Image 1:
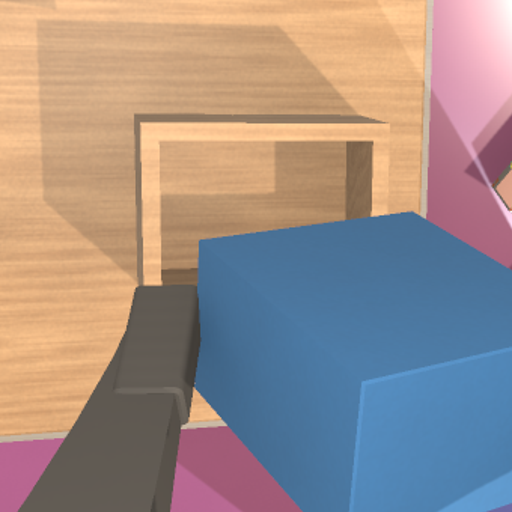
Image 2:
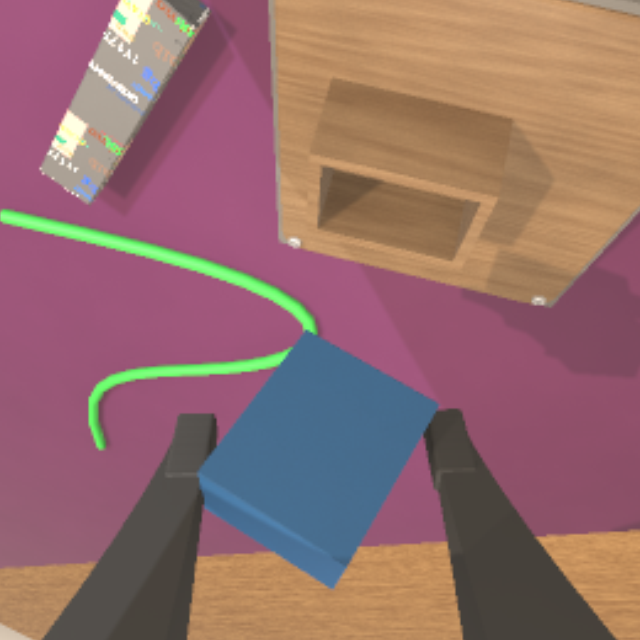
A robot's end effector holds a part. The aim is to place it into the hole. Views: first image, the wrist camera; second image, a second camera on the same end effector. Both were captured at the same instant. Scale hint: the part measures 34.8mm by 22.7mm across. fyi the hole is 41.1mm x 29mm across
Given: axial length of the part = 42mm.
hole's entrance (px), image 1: (268, 215)
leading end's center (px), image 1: (305, 295)
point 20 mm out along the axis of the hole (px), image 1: (288, 234)
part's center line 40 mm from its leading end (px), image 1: (470, 429)
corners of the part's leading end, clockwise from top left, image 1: (198, 239), (411, 210), (396, 343), (193, 386)
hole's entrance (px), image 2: (392, 217)
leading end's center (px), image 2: (363, 389)
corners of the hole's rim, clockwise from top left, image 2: (321, 165), (481, 202), (452, 261), (317, 229)
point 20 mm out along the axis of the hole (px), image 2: (376, 280)
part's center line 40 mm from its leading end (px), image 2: (274, 526)
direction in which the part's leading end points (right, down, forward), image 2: [0.51, -0.73, 0.46]
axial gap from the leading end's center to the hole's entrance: 51.4 mm
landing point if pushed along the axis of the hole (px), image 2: (406, 212)
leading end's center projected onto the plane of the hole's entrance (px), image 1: (251, 234)
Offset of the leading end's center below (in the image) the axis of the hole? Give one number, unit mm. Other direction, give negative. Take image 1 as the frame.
+3.4
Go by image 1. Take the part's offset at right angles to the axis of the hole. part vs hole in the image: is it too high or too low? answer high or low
low
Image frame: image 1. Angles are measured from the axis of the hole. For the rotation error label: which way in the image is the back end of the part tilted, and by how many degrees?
Right, 17°
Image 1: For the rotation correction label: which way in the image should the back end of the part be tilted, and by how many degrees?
Left, 17°
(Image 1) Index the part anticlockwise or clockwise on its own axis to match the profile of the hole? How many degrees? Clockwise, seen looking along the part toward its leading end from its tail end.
clockwise, 1°
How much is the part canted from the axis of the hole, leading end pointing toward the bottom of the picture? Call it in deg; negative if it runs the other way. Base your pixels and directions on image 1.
-12
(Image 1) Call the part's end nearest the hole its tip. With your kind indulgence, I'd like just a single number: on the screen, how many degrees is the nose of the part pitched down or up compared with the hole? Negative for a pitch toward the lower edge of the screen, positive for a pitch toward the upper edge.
+12°
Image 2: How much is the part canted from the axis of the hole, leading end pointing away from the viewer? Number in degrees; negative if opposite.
+12
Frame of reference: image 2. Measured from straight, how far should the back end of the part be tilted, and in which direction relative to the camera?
12°, away from the camera
